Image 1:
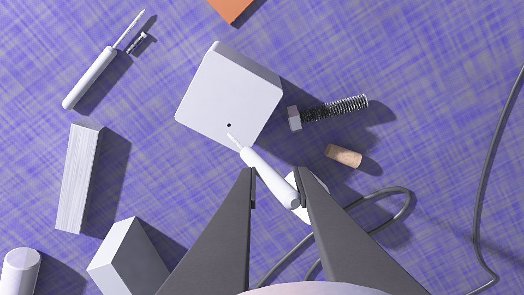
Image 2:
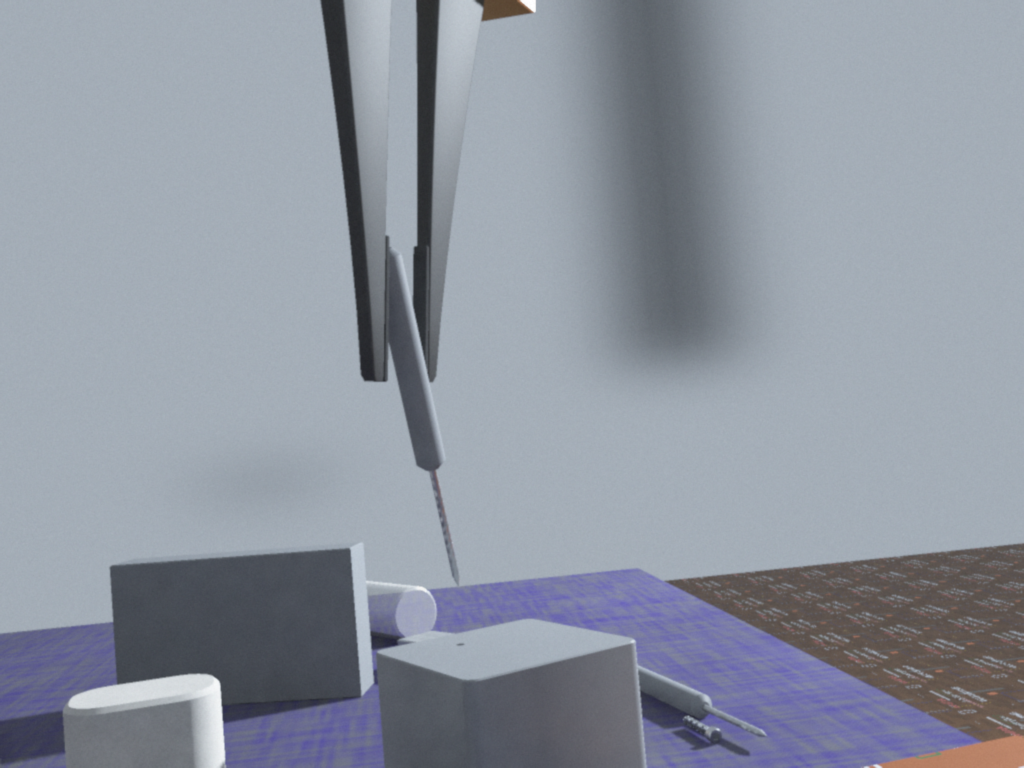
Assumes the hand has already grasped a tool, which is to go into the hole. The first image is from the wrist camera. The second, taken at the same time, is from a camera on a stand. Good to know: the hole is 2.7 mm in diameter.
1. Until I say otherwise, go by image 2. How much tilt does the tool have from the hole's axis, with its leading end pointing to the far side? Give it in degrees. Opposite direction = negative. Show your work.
If it were straight, the tool would be seen about 81° from end-on
It's seen about 63° from end-on
Its tail end leans 81 - 63 = 18° to the near side, so its leading end points to the far side
=> +18
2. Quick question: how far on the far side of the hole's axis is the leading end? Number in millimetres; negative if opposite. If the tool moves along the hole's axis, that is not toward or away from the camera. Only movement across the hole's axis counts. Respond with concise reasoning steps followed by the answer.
Image 2: leading end at [458, 585], hole at [460, 644]
Image 1: leading end at [227, 132], hole at [229, 125]
Let g be the gap along the axis, d the offset away from image 2's camera, and s the offset to the right in image 2
s ≈ 0.9 mm
In image 2 it looks 16.2 mm out along the axis: 0.98 g + 0.2 d = 16.2
In image 1 it looks -0.2 mm across the axis (right is positive): -0.74 d - 0.67 s = -0.2
Solving: g = 16.6 mm, d = -0.5 mm
=> -0.5
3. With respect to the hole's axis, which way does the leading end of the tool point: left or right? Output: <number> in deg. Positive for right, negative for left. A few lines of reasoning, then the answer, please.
Leading end at [458, 585]
50 mm back along its center line: [422, 423]
If it were straight, that would be at [444, 411]
The difference has a component of 22.2 px left
At about 3.58 px/mm, that's 22.2 / 3.58 = 6.2 mm
Its tail end leans asin(6.2 / 50) = 7° that way, so its leading end points right
=> +7
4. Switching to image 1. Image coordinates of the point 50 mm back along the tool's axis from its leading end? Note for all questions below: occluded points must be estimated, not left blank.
[254, 160]
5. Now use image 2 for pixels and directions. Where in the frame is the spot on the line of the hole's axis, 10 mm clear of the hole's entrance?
[457, 609]
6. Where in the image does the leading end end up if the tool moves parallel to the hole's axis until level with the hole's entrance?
[463, 644]
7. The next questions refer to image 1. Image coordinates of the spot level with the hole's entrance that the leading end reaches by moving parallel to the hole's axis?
[229, 123]
